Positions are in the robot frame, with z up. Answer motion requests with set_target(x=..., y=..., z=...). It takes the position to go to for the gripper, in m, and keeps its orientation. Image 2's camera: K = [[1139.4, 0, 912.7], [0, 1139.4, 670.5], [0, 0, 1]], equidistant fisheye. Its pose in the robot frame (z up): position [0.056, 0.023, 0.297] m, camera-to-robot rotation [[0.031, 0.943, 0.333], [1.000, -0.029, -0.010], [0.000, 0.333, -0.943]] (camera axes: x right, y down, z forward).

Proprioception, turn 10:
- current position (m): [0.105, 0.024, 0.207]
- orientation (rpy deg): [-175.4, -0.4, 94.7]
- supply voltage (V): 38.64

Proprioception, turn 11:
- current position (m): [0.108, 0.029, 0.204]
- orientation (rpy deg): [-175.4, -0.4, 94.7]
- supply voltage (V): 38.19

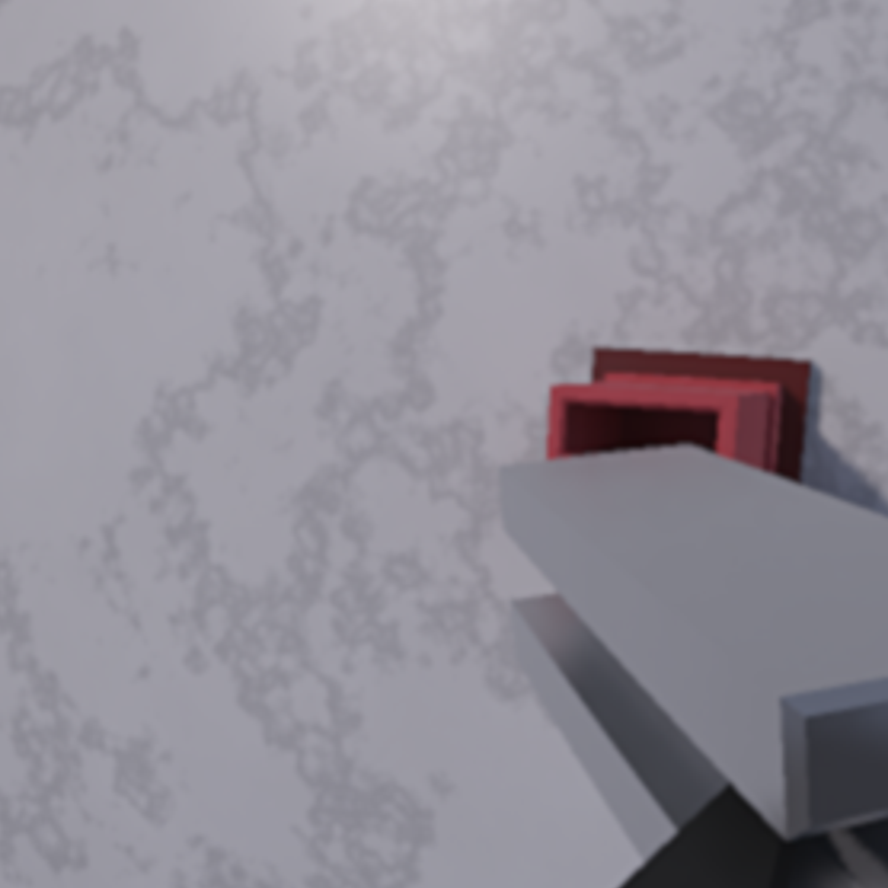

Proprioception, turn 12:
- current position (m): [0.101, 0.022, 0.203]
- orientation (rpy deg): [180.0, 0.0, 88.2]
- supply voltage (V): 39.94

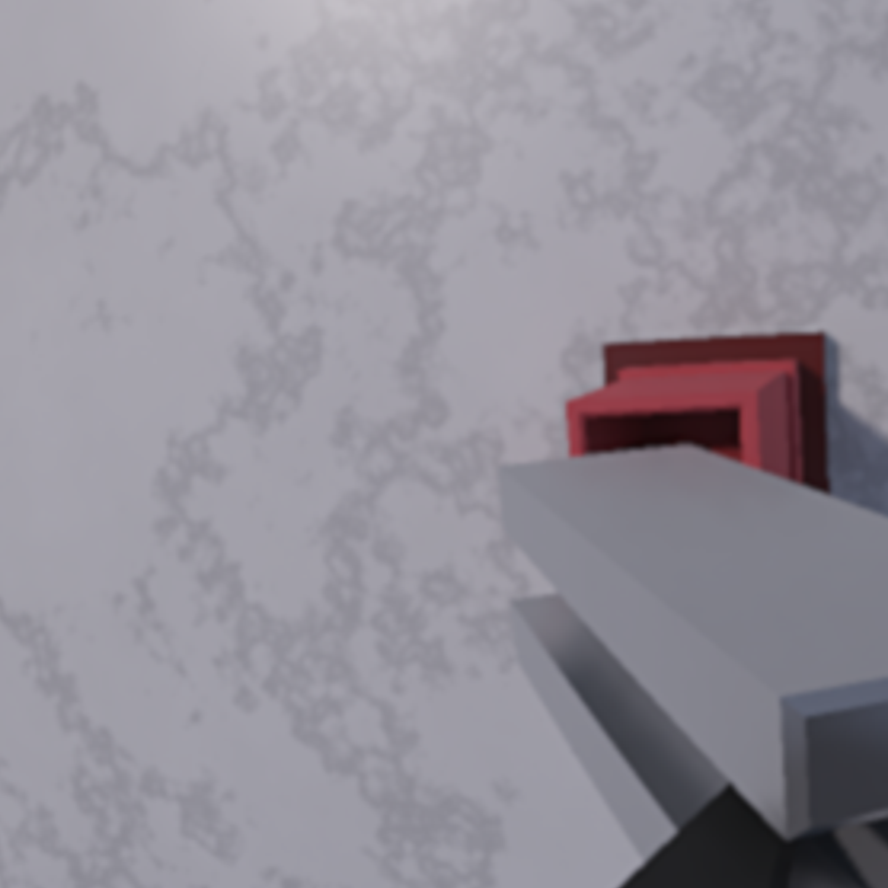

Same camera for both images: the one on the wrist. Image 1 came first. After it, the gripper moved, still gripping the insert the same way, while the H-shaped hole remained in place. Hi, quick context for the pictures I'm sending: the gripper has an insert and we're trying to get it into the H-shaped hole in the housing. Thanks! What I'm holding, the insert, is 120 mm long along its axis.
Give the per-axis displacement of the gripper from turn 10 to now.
[-0.004, -0.002, -0.004]
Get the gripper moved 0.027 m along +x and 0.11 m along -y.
set_target(x=0.128, y=-0.088, z=0.203)
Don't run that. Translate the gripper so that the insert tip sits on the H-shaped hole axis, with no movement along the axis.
set_target(x=0.101, y=0.022, z=0.203)
